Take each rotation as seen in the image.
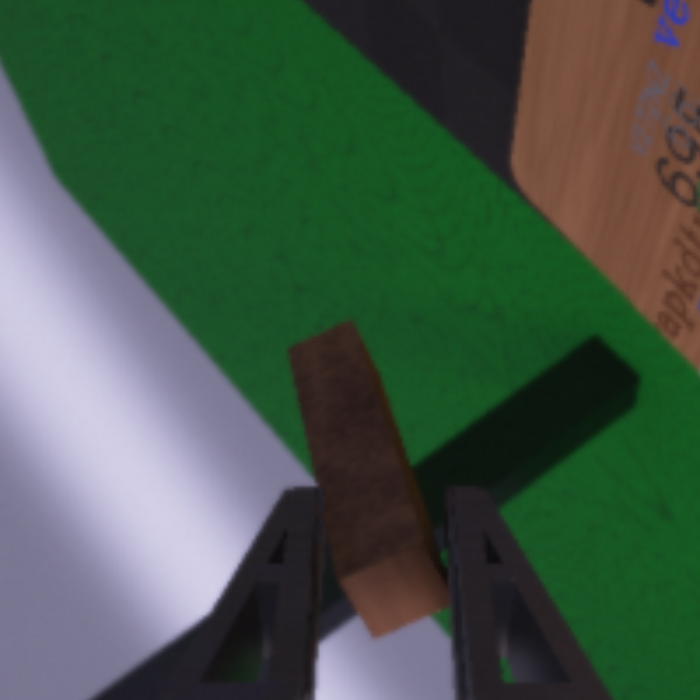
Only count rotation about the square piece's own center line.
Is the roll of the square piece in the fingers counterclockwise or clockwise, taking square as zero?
Counterclockwise
